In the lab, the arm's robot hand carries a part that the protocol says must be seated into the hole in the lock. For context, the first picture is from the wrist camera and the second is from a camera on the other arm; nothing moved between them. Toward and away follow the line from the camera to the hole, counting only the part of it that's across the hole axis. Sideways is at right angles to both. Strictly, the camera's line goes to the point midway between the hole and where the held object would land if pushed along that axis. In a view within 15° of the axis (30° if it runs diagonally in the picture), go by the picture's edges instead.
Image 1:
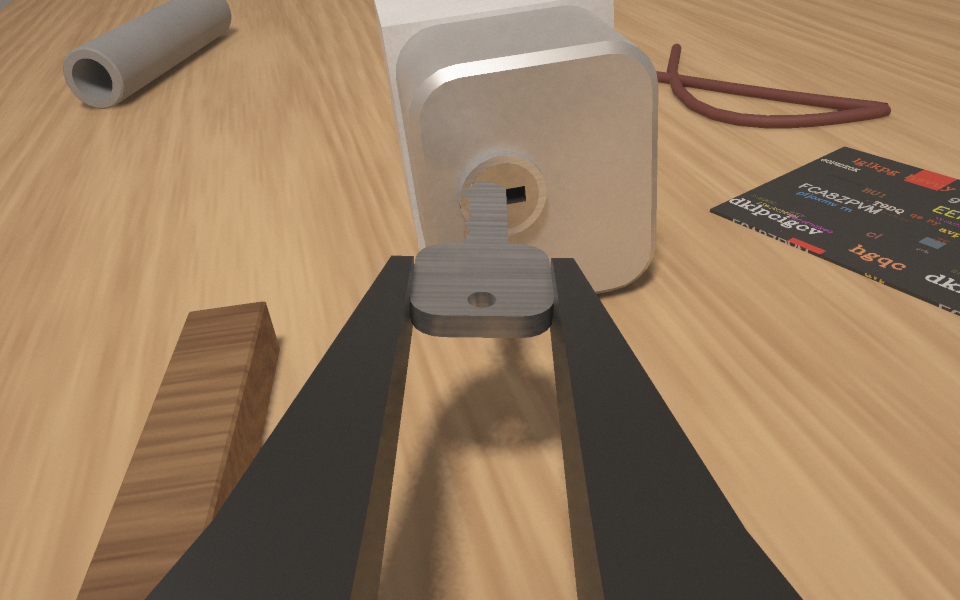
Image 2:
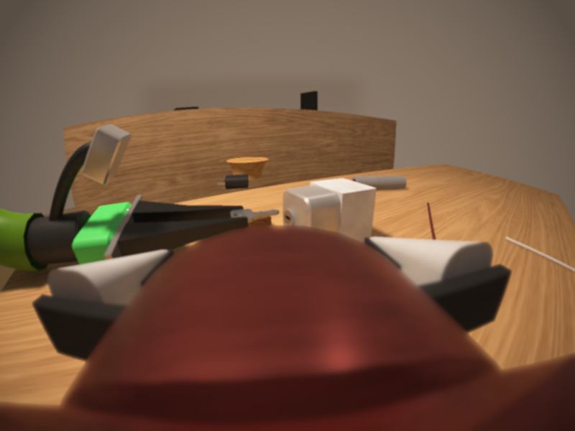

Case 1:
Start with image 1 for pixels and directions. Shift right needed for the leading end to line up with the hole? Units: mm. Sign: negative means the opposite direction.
2.8

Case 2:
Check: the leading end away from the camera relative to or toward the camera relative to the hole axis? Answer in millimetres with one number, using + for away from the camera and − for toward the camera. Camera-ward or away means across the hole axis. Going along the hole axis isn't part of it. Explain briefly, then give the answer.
Image 1: leading end at (483, 188), hole at (503, 197)
Image 2: leading end at (278, 211), hole at (287, 217)
Let g be the gap along the axis, d the offset away from image 1's camera, and s the offset to the right in image 1
s ≈ -2.8 mm
In image 1 it looks -3.0 mm out along the axis: 0.45 g + 0.89 d + 0.02 s = -3.0
In image 2 it looks 7.0 mm out along the axis: 0.9 g + 0.06 d - 0.44 s = 7.0
Solving: g = 6.9 mm, d = -6.8 mm
Final answer: -6.8

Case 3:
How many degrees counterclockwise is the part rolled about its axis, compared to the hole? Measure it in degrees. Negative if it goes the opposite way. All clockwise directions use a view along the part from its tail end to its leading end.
-7

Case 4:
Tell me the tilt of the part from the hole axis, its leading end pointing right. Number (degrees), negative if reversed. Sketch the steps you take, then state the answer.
Leading end at (483, 188)
30 mm back along its center line: (482, 273)
If it were straight, that would be at (517, 268)
The difference has a component of 33.8 px left
At about 6.69 px/mm, that's 33.8 / 6.69 = 5.1 mm
Its tail end leans asin(5.1 / 30) = 10° that way, so its leading end points right
Final answer: 10
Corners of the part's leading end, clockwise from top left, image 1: (476, 181), (490, 181), (489, 194), (476, 194)
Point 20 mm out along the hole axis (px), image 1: (525, 244)
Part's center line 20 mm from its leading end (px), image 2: (257, 214)
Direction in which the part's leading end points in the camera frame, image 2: [0.95, -0.12, 0.29]
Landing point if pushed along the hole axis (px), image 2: (285, 210)
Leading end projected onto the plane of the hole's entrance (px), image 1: (477, 173)
